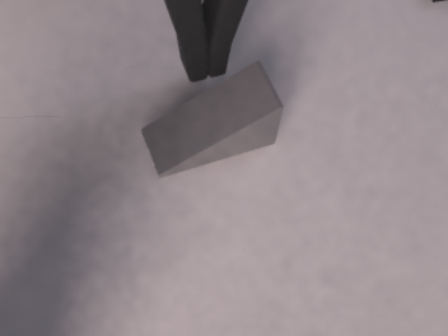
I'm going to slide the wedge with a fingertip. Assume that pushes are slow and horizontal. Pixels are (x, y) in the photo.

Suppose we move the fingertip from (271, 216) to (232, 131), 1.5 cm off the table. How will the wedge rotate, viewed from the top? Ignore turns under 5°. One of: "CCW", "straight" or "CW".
straight
